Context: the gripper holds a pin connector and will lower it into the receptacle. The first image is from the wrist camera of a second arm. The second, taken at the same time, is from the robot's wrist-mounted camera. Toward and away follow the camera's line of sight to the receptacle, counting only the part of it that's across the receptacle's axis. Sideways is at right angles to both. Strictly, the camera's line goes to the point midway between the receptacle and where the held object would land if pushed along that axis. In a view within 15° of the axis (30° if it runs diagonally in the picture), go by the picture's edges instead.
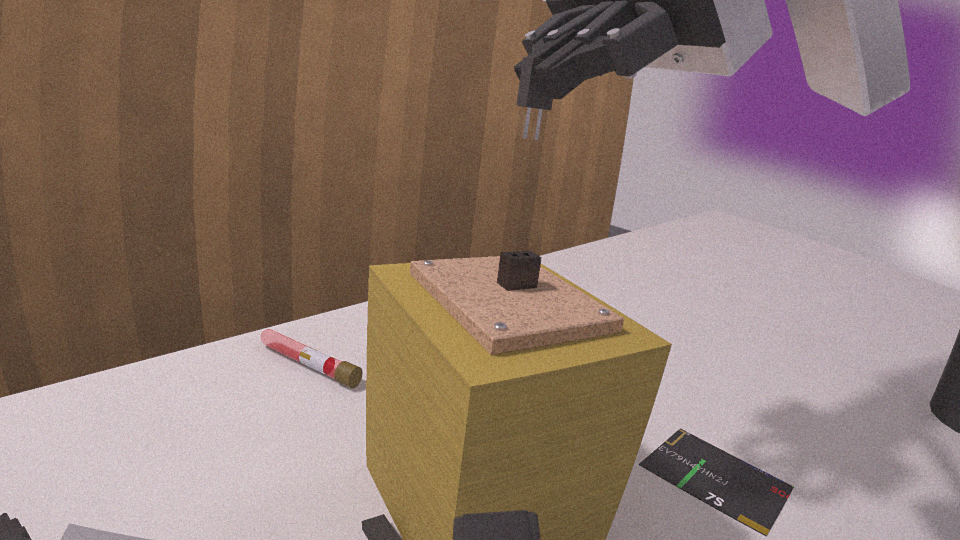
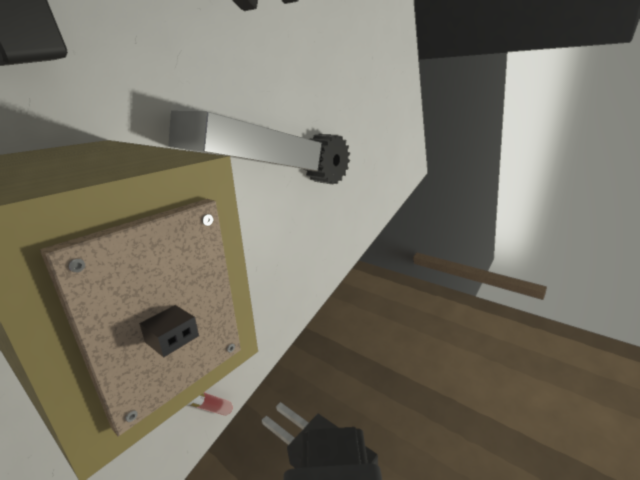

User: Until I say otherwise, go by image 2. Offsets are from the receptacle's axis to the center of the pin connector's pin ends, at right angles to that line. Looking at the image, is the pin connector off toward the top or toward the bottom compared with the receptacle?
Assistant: It's off toward the bottom of the image.

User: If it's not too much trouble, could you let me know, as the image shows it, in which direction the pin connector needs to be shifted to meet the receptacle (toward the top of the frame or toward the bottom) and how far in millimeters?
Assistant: Toward the top of the frame, 2.1 mm

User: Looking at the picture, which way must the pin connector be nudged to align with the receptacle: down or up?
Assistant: Up

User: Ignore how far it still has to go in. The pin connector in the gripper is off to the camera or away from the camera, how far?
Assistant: Away from the camera, 4.2 mm.

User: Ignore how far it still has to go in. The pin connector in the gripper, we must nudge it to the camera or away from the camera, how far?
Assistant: To the camera, 4.2 mm.

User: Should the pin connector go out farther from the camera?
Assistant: No
